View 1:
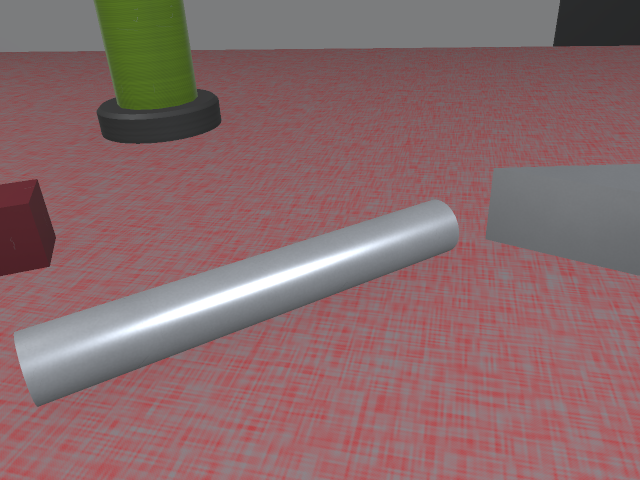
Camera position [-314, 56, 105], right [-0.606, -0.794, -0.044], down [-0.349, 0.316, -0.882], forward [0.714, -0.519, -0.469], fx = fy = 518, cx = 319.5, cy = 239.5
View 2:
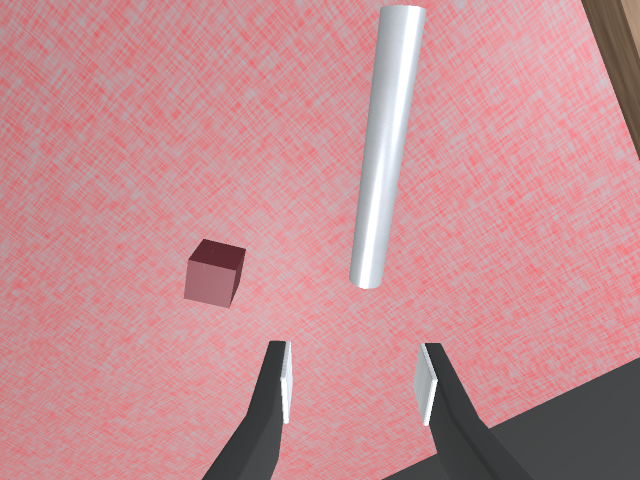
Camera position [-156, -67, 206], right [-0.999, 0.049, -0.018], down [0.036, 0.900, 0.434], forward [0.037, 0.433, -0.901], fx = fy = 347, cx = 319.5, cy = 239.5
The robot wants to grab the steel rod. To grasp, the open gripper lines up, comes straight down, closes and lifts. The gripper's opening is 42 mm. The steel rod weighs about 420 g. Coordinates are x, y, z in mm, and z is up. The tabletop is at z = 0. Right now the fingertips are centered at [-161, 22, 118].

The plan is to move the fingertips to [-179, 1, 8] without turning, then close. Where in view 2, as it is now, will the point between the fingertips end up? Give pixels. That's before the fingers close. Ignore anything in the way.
[370, 196]

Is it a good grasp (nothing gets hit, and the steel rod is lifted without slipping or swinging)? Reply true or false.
true
